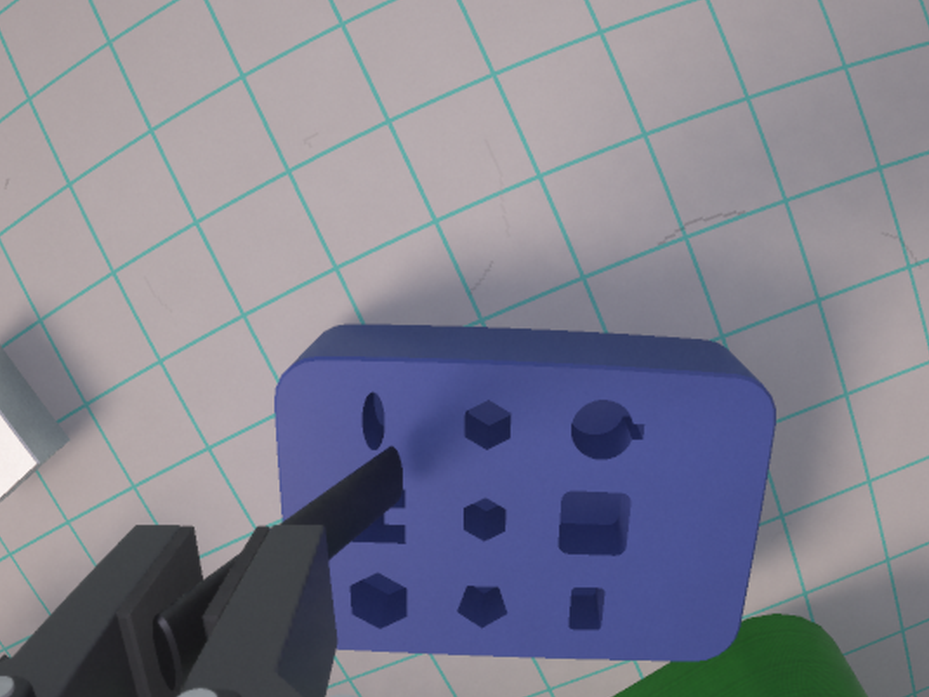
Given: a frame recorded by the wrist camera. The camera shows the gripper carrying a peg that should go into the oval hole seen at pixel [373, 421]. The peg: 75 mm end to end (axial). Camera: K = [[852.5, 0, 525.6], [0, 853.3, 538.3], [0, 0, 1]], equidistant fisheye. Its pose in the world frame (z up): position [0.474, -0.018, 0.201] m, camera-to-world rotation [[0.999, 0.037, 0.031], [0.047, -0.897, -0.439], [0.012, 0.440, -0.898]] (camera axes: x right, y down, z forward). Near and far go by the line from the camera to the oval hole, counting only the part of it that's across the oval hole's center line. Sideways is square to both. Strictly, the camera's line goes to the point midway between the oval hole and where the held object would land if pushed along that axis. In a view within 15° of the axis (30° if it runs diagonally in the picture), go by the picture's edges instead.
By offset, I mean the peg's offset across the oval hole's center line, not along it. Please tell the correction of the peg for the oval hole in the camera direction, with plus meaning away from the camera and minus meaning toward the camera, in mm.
-7.0 mm

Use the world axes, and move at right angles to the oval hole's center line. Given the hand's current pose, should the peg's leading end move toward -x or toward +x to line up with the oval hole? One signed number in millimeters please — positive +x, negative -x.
-5.0

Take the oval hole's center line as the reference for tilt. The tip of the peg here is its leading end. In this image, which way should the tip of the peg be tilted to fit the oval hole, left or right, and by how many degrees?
Left, 17 degrees

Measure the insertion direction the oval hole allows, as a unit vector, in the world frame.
[0.00, 0.00, -1.00]

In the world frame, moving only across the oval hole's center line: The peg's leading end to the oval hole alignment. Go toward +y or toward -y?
+y

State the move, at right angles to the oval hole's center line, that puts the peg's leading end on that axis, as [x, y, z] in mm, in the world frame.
[-5.0, 9.6, 0.0]

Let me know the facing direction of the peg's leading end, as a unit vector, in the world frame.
[0.31, -0.02, -0.95]
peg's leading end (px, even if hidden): [394, 473]
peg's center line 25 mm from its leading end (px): [336, 518]
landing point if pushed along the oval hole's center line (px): [397, 465]
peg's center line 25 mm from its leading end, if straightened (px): [376, 525]
